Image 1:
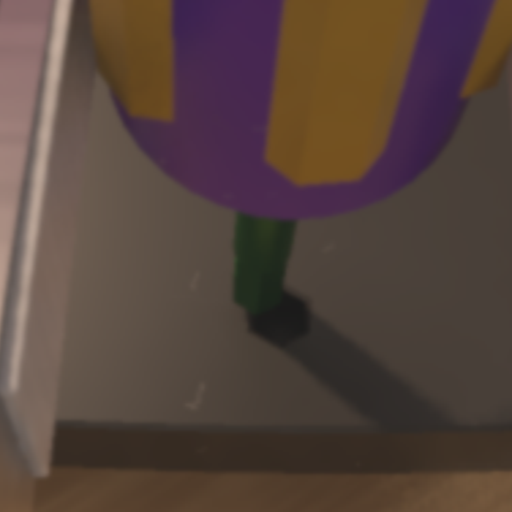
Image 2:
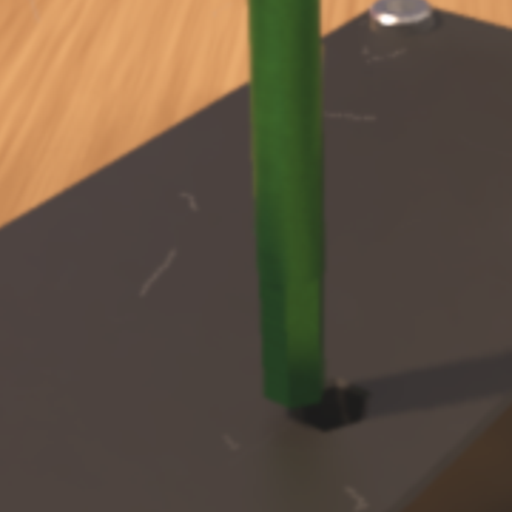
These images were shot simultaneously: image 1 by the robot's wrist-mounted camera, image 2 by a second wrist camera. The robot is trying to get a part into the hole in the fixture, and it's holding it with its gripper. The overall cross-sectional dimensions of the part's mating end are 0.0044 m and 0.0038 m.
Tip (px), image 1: (256, 291)
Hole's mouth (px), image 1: (279, 314)
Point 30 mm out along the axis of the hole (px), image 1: (274, 162)
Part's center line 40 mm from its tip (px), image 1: (289, 48)
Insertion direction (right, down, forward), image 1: [0.02, 0.54, 0.84]
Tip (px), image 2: (294, 392)
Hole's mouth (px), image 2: (330, 404)
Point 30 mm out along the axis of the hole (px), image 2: (304, 6)
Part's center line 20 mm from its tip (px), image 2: (287, 128)
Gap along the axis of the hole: 2 mm
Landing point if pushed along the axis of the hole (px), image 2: (296, 410)
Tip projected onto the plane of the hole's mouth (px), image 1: (256, 297)
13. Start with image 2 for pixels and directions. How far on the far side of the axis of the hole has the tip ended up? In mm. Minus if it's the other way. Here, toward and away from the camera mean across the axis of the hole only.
0
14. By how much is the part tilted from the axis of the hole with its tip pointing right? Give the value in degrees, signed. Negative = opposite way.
-2
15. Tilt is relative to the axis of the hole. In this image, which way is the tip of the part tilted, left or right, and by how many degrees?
Left, 2 degrees
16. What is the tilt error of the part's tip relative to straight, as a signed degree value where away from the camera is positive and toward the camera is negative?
-3°
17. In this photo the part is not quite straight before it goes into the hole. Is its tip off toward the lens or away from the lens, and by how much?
Toward the lens, 3°
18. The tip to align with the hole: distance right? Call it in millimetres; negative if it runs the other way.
+2
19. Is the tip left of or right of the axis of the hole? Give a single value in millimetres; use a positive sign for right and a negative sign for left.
-2
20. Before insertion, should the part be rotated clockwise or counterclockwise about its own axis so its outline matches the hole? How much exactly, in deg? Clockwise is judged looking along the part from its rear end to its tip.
0°
